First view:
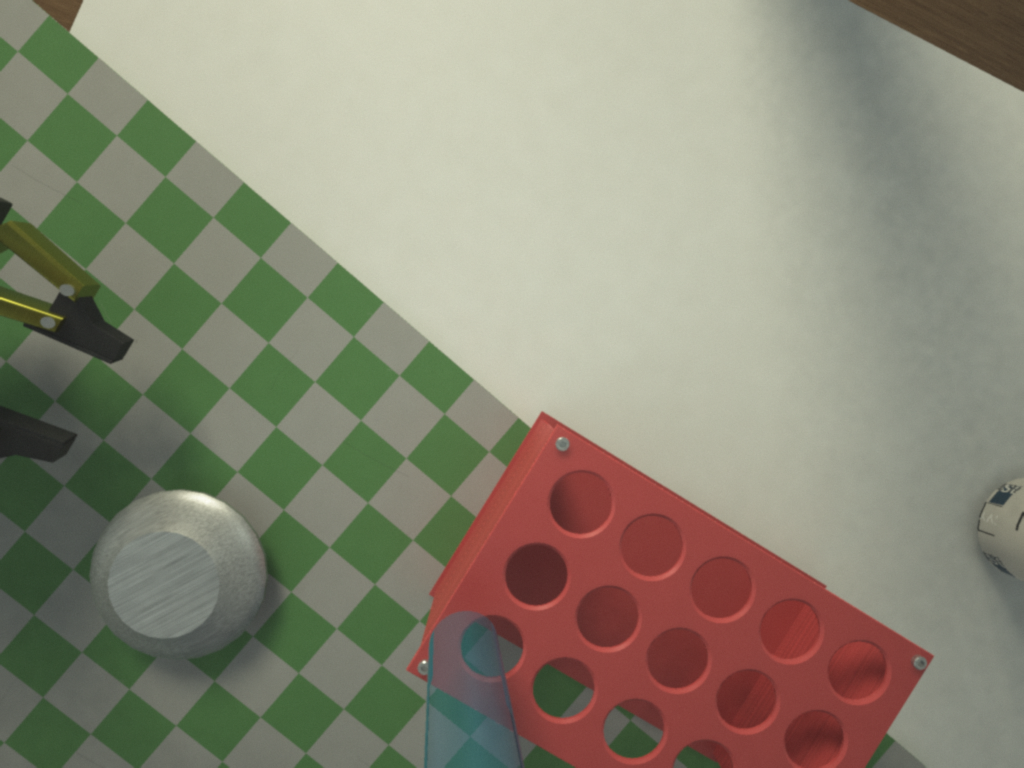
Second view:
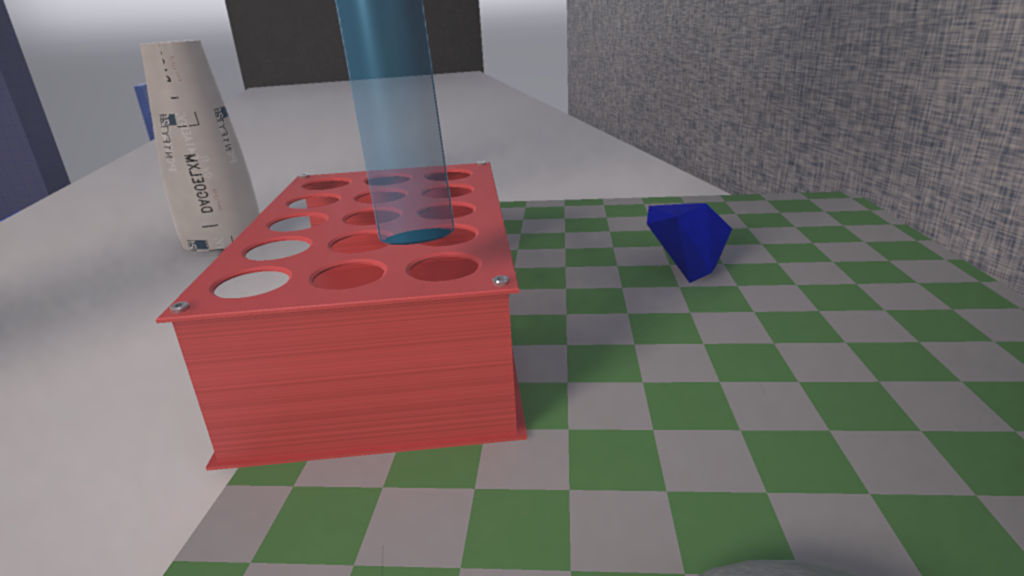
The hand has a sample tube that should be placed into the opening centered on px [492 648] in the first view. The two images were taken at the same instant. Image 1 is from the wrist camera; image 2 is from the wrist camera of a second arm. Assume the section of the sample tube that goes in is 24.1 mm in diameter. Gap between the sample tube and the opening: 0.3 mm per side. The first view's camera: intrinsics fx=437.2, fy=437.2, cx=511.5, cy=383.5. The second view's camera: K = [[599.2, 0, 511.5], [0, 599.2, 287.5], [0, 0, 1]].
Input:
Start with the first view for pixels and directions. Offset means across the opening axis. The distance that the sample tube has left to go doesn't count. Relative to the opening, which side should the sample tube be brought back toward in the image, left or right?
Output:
Right
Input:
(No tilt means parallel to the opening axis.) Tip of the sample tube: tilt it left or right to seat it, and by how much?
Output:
Right by 7°
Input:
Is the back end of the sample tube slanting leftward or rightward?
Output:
It slants rightward.
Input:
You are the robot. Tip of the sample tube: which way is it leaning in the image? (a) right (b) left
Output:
b
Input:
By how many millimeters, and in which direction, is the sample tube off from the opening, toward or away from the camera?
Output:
12.8 mm toward the camera
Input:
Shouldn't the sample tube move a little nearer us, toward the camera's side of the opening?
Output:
No
